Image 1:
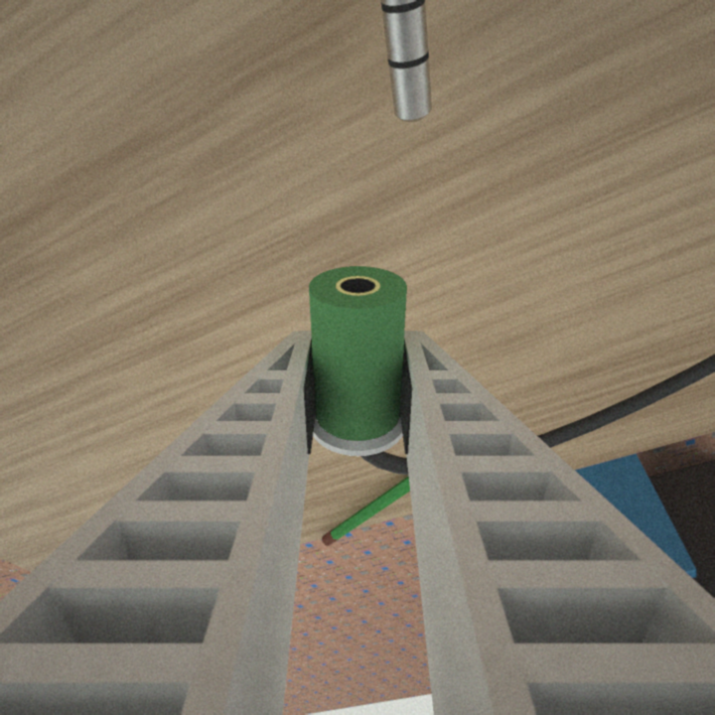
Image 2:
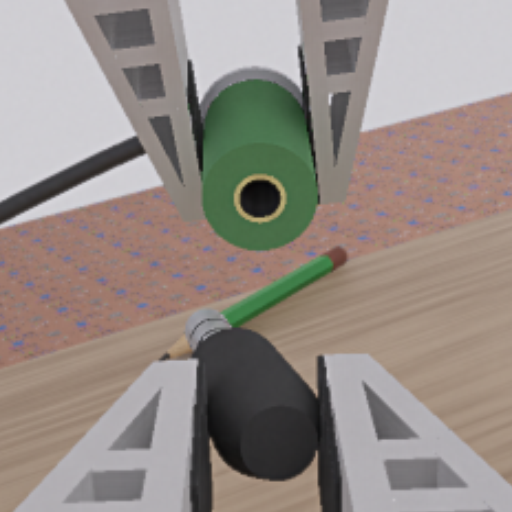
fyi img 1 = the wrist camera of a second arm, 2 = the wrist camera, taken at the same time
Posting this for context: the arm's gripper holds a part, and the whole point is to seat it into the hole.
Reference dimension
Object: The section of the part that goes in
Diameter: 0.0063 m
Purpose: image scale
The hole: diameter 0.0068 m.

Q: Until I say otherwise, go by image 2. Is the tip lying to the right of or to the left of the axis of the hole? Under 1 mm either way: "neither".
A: left

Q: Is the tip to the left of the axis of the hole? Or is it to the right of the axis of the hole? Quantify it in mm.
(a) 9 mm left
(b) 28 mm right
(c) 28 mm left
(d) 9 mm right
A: a

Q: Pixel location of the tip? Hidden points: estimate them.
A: (206, 329)

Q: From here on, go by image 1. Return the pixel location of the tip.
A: (413, 115)

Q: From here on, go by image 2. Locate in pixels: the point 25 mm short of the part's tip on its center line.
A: (229, 365)

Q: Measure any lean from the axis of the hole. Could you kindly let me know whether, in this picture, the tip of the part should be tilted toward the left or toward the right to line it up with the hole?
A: The tip should be tilted toward the right.

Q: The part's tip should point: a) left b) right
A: b

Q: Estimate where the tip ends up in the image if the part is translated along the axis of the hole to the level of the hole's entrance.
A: (208, 241)

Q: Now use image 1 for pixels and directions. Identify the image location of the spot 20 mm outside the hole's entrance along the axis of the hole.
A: (357, 177)

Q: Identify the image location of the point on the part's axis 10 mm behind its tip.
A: (407, 52)

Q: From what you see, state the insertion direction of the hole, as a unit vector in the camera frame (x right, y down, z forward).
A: [0.00, 0.84, 0.55]

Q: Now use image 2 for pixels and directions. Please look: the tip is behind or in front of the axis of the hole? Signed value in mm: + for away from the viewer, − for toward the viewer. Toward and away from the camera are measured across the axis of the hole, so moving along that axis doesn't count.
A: +8

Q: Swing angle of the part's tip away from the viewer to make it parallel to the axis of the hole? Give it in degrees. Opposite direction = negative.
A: -19.7

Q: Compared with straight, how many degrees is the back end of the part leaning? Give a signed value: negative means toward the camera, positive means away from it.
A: -19.7°

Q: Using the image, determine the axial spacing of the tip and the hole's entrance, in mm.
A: 29

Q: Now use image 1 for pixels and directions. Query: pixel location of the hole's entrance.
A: (357, 285)

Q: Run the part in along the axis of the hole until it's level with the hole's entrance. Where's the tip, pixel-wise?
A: (404, 271)

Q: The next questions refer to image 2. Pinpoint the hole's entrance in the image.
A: (260, 198)
